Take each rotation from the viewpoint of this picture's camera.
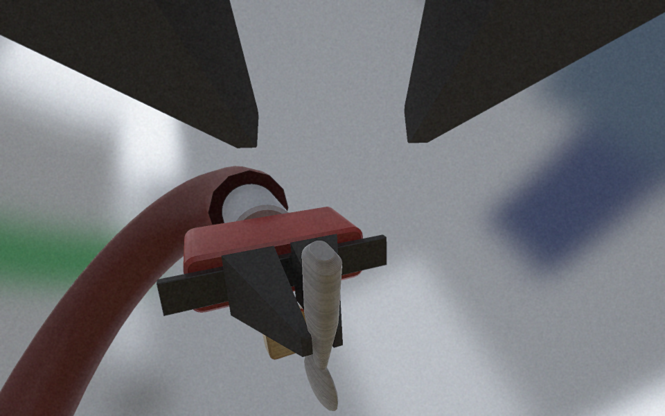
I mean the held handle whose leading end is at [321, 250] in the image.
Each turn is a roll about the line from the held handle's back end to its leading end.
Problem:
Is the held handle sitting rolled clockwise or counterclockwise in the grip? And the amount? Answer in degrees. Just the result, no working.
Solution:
counterclockwise, 17°
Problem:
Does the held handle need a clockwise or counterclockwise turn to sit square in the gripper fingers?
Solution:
clockwise
